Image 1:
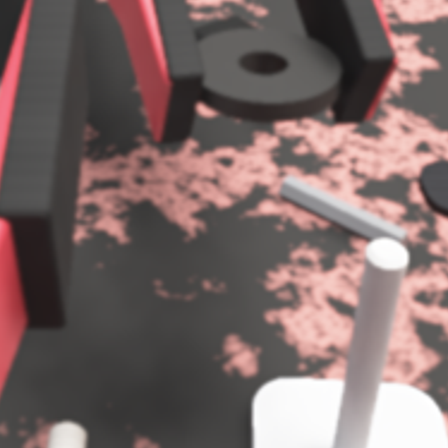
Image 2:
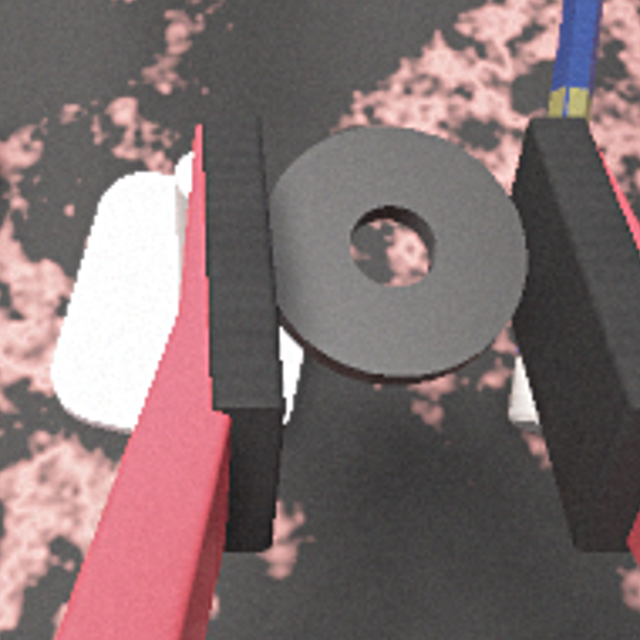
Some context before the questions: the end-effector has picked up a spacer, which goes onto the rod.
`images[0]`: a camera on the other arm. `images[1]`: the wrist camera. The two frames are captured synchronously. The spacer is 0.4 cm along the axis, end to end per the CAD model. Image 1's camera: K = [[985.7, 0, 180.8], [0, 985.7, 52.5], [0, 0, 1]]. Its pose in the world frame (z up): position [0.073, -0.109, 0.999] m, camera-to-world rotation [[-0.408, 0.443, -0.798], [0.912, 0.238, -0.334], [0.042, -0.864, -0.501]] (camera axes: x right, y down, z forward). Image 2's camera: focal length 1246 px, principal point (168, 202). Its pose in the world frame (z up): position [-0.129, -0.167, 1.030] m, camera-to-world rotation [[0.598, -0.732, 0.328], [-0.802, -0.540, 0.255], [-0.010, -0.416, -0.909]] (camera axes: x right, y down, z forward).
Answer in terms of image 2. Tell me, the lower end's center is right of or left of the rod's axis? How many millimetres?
Right, 23.3 mm
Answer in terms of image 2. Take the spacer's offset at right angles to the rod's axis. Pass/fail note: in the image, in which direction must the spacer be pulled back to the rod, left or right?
Left
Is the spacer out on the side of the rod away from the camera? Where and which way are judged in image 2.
No
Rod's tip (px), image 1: (387, 249)
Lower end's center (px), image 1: (261, 83)
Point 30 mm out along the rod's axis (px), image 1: (414, 111)
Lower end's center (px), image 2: (386, 259)
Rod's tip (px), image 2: (203, 172)
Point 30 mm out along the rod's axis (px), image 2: (207, 54)
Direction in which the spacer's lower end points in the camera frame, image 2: [0.00, 0.38, 0.92]
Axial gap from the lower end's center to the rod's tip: 23.6 mm
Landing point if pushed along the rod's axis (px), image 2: (358, 329)
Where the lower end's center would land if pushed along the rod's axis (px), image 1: (251, 185)
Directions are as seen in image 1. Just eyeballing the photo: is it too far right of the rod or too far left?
It's too far left.
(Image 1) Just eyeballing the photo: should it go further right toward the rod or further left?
It should go further right.
